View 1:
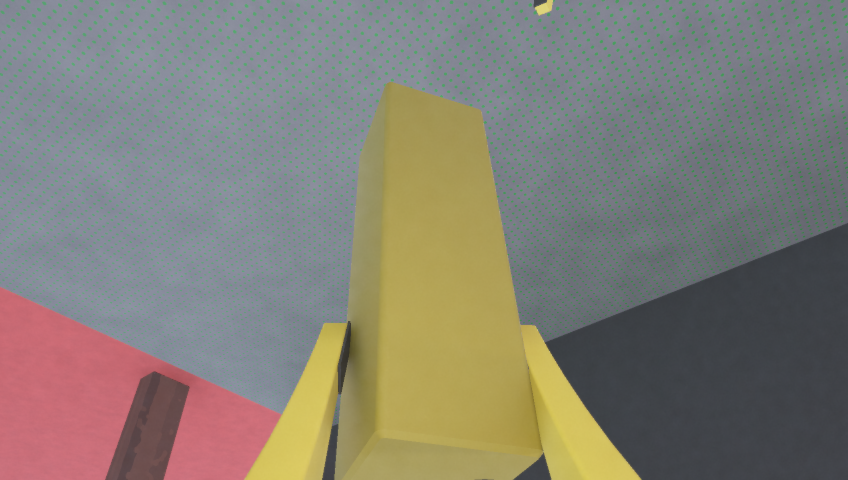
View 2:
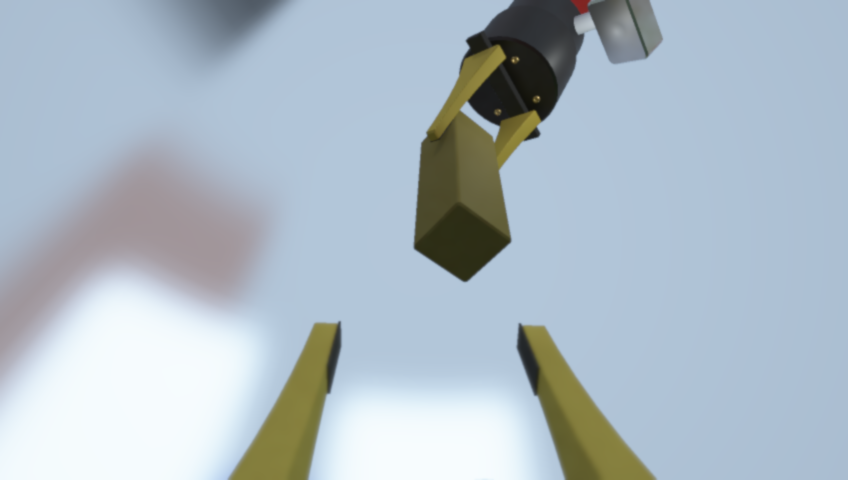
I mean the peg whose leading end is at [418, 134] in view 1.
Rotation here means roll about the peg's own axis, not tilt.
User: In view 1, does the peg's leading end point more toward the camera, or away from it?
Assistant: Away

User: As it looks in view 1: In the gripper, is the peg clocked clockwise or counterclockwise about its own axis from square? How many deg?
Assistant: 19 deg clockwise
